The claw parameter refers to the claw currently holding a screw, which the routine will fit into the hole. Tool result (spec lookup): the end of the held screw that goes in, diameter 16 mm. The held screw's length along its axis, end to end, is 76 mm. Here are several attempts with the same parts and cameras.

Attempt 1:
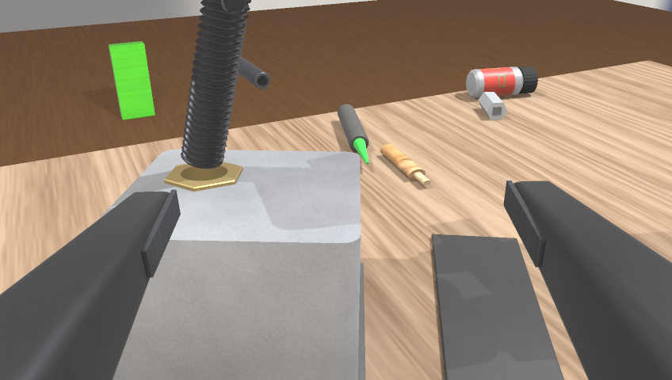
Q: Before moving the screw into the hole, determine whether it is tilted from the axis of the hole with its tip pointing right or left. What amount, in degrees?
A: 12° left
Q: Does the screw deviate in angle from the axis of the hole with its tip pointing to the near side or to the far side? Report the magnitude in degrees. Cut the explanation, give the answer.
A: 10° to the far side
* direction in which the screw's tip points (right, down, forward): [-0.24, 0.84, 0.48]

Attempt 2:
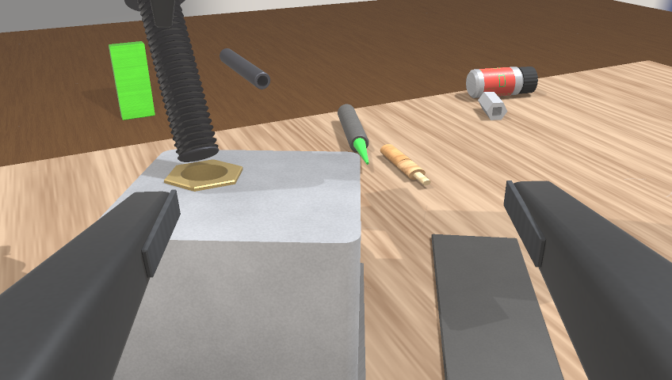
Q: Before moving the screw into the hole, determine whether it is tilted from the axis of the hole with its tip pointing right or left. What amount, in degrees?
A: 9° right
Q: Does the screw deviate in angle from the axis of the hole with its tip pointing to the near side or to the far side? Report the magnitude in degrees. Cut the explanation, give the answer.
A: 33° to the near side
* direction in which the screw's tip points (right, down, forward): [0.28, 0.95, -0.12]

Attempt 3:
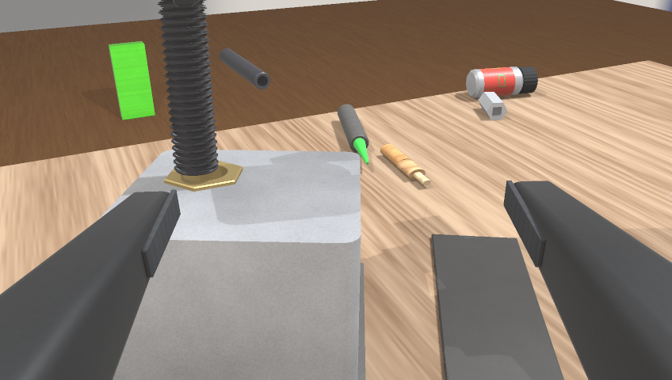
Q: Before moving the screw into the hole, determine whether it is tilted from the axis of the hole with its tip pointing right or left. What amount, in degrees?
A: 0°
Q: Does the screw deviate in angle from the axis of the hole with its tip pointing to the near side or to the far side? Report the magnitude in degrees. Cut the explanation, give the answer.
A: 0°
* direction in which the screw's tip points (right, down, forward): [-0.01, 0.92, 0.38]

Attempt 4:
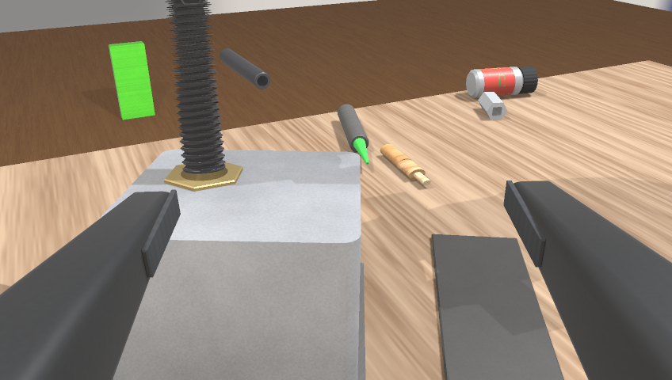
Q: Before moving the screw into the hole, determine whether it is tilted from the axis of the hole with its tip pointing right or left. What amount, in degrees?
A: 0°
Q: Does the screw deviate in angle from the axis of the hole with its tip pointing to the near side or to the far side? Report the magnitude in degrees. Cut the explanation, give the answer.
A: 8° to the near side
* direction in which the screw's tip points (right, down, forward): [0.04, 0.97, 0.25]

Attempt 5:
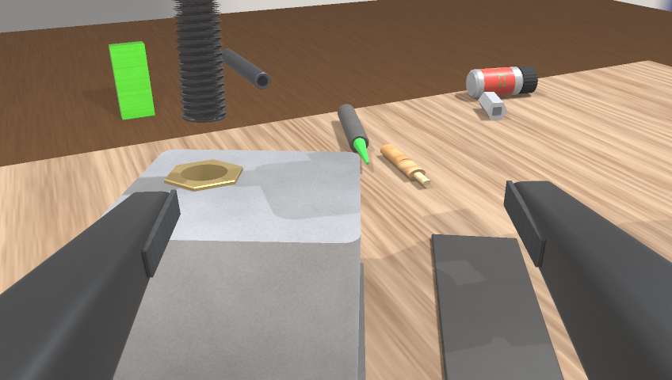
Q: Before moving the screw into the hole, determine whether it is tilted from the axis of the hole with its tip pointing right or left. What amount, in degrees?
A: 1° left
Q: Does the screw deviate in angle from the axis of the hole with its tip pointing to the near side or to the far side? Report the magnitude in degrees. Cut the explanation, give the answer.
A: 3° to the near side
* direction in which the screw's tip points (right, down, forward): [-0.01, 0.94, 0.34]

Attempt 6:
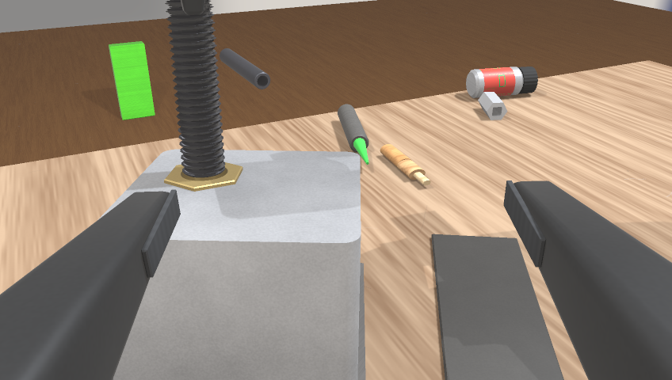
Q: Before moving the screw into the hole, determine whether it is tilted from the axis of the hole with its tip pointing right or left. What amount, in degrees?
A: 0°
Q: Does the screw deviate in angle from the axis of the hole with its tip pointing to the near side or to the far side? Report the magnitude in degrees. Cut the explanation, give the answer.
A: 0°
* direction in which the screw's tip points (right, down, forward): [0.00, 0.92, 0.38]
